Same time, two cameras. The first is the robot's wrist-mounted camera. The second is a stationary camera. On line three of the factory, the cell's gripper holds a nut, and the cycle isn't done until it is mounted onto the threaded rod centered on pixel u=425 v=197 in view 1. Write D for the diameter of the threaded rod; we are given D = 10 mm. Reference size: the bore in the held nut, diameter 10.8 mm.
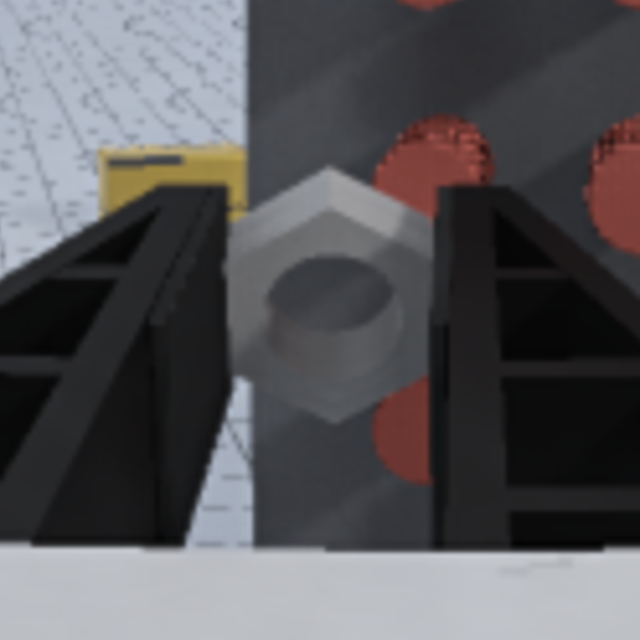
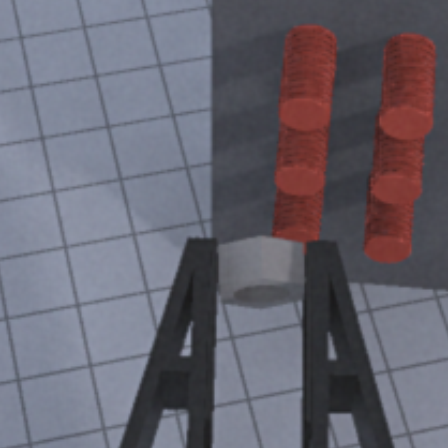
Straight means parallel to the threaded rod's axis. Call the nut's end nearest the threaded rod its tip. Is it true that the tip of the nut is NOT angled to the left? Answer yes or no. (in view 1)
no
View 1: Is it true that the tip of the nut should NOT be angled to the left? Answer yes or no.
yes
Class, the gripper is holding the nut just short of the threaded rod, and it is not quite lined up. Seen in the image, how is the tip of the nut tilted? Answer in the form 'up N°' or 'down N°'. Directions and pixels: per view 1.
up 13.1°
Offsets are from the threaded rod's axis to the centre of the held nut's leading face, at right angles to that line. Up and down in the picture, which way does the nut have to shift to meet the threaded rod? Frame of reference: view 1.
Up
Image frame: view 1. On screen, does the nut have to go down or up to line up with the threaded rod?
Up
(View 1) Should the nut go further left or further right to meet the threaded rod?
right
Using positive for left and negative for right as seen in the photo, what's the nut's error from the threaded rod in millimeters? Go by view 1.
+6.2 mm
